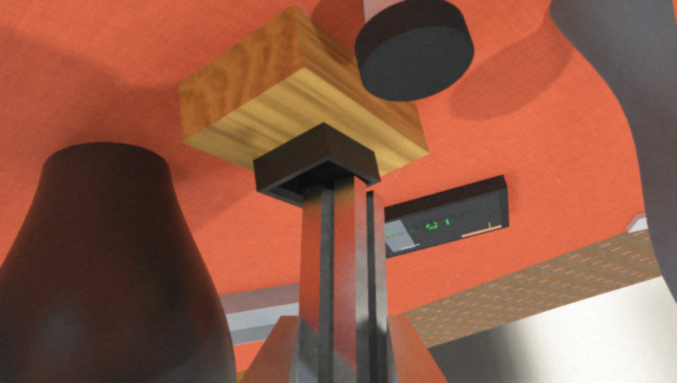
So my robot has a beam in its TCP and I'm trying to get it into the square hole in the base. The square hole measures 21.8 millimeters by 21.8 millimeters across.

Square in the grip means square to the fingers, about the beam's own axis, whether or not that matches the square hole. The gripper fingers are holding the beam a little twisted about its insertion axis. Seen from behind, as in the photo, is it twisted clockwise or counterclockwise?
Counterclockwise
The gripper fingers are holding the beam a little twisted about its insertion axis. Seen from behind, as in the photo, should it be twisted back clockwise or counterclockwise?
Clockwise
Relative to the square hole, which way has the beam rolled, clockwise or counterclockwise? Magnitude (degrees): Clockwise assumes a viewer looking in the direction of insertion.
4° clockwise
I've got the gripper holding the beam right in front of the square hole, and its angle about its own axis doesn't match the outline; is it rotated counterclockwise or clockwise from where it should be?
It's rotated 4° clockwise from where it should be.
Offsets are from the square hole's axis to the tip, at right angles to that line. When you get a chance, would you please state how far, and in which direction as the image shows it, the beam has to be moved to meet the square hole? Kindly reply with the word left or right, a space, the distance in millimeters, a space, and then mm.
left 7 mm
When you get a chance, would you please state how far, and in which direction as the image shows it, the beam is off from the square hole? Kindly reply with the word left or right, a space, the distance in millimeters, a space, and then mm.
right 7 mm
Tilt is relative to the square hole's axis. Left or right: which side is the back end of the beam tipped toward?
Left
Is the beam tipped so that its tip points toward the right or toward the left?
Its tip points toward the right.
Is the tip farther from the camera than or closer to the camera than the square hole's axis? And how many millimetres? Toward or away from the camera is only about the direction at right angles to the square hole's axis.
2 mm farther
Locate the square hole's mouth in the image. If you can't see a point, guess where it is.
[320, 186]
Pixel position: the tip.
[343, 193]
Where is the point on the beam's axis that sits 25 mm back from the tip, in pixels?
[343, 264]
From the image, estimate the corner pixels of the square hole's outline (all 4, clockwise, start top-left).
[275, 190], [326, 164], [364, 182], [315, 205]
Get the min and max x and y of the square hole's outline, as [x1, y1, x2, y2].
[275, 164, 364, 205]
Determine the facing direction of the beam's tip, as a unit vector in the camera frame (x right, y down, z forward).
[0.00, -0.91, 0.42]
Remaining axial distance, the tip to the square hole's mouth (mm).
3 mm
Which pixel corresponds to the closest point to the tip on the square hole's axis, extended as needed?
[322, 195]
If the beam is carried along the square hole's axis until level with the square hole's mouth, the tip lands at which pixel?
[342, 185]
